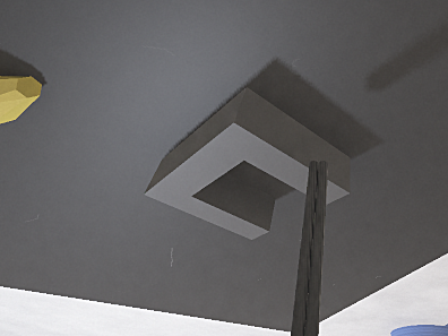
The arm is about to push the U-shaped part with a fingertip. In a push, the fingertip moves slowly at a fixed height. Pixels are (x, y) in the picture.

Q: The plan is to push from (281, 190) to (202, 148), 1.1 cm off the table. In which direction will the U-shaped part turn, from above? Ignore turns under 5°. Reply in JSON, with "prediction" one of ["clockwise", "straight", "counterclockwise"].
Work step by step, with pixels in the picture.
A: In the picture, it goes mostly left.
The center of mass is at (239, 170).
The push's line passes through the center of mass.
Pushing left, through the center of mass, slides it with almost no turn.
Answer: {"prediction": "straight"}
